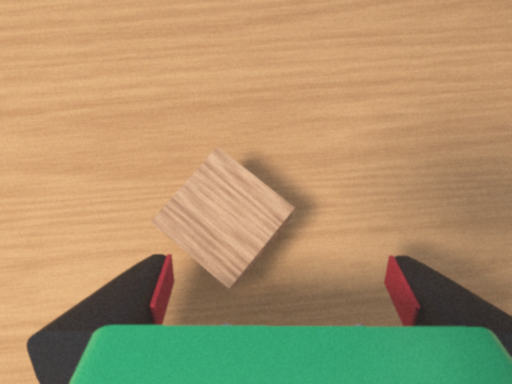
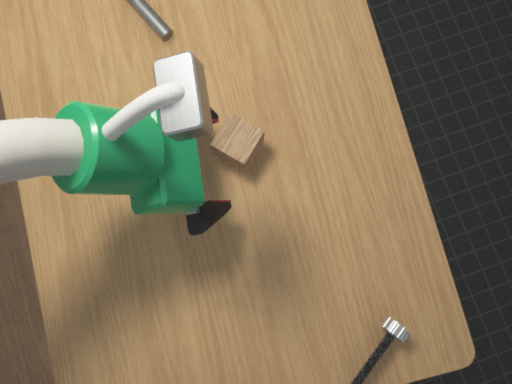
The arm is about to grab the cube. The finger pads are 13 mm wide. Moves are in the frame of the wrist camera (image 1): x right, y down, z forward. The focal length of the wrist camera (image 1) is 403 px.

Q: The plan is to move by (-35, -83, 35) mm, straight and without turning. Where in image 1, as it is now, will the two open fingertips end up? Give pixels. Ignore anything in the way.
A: (115, 79) and (289, 80)

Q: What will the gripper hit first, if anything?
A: The cube

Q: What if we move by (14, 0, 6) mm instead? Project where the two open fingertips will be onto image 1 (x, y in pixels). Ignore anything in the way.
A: (209, 264) and (414, 266)
